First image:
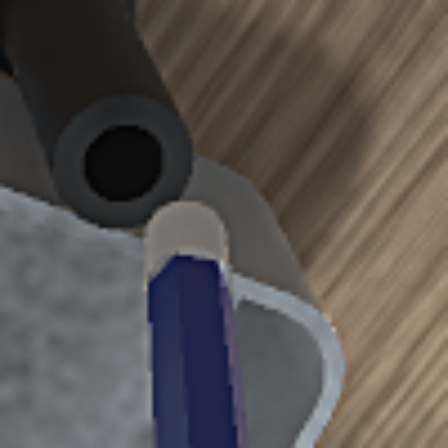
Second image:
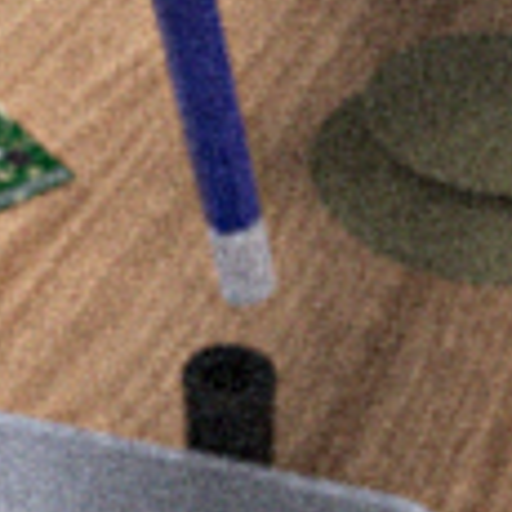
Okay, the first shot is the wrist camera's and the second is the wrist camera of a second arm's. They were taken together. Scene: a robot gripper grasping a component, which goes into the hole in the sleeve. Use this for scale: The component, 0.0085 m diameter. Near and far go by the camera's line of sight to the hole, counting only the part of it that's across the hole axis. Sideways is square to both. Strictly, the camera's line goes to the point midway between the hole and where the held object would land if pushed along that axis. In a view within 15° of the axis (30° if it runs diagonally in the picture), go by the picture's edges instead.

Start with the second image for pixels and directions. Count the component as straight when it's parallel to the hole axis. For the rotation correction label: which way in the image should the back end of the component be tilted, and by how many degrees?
Right, 10°

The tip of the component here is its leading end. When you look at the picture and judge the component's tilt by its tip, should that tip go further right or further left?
The tip should go further left.

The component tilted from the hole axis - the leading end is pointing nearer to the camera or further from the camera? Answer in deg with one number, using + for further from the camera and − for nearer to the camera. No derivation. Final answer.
-1

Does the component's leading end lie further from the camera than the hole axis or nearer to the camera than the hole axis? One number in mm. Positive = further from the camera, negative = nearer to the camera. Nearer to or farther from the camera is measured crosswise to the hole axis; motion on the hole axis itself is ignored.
0.2

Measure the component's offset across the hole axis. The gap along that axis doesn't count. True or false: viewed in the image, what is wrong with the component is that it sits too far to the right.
True

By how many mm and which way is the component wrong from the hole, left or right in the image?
3.3 mm right

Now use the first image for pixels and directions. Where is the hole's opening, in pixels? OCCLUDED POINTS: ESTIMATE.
(123, 163)

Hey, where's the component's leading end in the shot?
(184, 235)

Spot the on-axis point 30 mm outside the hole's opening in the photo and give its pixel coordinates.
(178, 291)

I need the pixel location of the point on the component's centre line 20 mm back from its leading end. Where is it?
(191, 319)

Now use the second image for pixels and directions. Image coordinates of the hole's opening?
(228, 375)

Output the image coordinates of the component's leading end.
(249, 291)

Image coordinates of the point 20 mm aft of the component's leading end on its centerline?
(225, 182)

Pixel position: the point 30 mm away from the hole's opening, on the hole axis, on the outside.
(227, 226)

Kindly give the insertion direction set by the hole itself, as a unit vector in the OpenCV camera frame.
[-0.01, 0.63, 0.78]

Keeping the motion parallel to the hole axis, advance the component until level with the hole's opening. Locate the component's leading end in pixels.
(248, 374)

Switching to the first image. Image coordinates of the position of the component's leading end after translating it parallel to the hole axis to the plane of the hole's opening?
(152, 164)

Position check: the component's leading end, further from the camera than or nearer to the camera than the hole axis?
Further

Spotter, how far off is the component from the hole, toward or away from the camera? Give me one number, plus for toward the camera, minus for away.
-1.6 mm
